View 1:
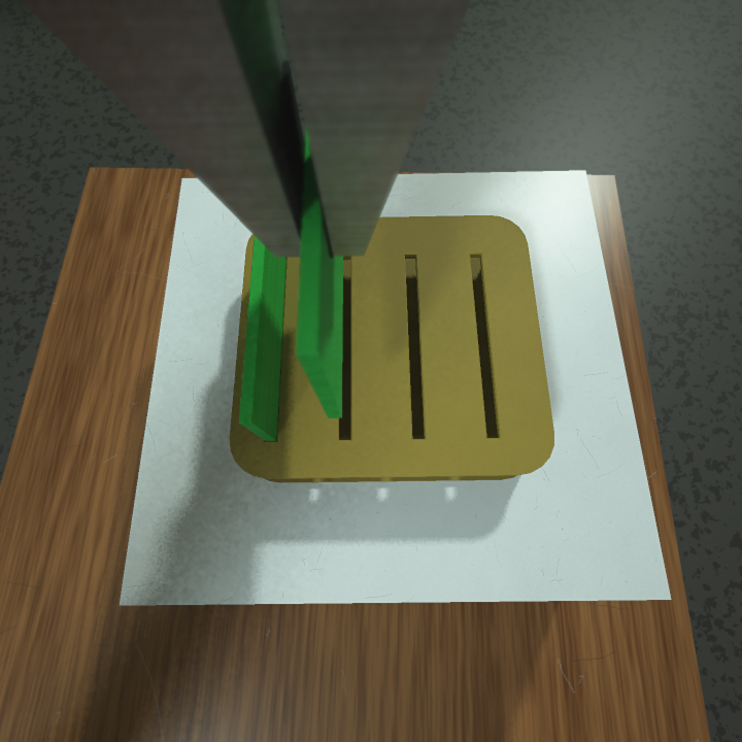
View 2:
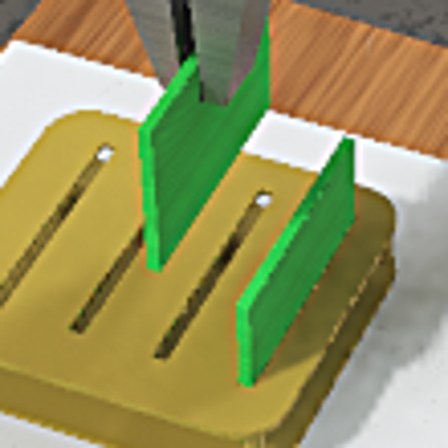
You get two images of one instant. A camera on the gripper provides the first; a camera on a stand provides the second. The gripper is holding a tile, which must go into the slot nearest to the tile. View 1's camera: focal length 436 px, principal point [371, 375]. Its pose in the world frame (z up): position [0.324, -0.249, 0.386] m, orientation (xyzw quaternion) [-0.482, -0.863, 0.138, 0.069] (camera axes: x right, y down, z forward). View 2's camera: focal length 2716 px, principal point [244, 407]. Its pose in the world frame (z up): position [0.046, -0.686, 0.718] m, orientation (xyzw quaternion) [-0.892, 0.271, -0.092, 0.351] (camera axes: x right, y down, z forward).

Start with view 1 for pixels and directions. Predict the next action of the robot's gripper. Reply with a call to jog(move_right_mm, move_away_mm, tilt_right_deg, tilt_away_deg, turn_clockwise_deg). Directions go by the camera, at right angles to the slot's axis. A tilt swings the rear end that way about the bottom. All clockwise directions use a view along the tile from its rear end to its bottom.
jog(0.1, -0.2, 0, 0, 0)
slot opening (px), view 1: [345, 341]
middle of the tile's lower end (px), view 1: [336, 299]
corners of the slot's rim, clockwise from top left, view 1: [340, 256], [351, 256], [350, 439], [338, 440]
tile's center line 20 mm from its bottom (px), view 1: [328, 254]
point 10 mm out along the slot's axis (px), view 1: [342, 329]
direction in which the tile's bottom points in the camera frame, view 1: [0.01, 0.30, 0.95]
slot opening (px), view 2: [215, 271]
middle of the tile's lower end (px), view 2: [211, 185]
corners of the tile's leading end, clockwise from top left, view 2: [259, 102], [271, 106], [160, 273], [147, 269]
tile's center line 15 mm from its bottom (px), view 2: [209, 137]
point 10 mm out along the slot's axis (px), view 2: [213, 241]
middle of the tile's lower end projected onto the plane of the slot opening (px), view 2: [215, 272]
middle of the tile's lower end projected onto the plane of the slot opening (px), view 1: [344, 341]
